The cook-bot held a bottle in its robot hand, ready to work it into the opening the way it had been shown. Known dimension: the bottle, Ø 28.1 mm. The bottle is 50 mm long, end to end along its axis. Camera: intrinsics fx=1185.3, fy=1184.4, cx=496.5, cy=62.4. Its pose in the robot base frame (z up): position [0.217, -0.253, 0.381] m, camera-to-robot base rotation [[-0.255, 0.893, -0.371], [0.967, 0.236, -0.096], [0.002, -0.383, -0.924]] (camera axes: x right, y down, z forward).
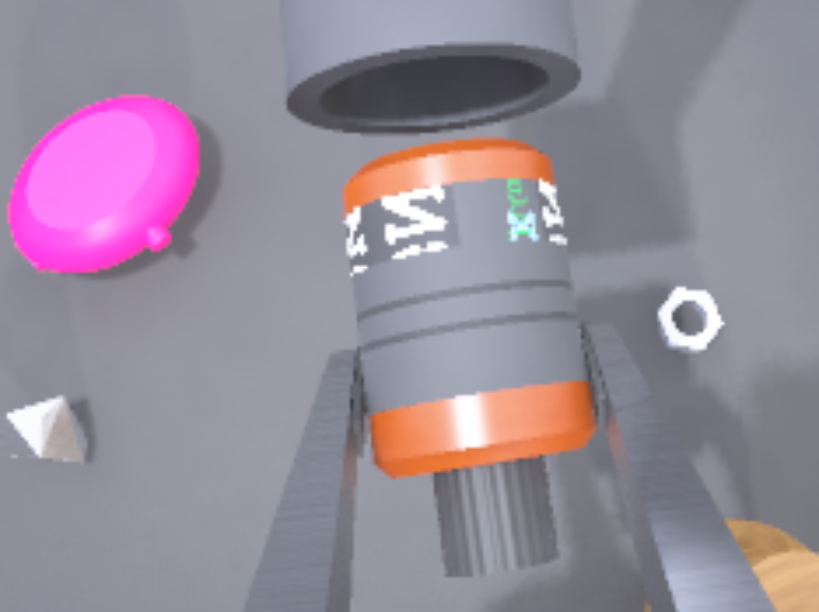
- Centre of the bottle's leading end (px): (445, 164)
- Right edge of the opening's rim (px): (549, 81)
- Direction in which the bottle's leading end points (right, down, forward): [-0.15, -0.94, 0.31]
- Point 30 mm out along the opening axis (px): (459, 320)
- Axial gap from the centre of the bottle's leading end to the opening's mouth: 9.0 mm
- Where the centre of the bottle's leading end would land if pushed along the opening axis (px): (438, 100)
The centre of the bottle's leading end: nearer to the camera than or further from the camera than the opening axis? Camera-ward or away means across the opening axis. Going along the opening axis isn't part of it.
Further
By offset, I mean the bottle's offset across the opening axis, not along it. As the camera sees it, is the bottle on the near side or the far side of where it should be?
the far side
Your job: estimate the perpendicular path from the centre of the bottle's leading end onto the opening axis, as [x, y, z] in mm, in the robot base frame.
[0.3, -0.2, 3.3]
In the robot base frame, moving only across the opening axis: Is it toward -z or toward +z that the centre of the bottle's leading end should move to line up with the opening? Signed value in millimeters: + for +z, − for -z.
3.3
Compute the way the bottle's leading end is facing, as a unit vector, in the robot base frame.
[-0.91, -0.40, 0.07]
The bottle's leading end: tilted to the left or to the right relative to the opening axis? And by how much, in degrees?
2.1° left
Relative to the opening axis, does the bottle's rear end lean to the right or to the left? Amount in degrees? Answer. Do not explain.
2.1° right
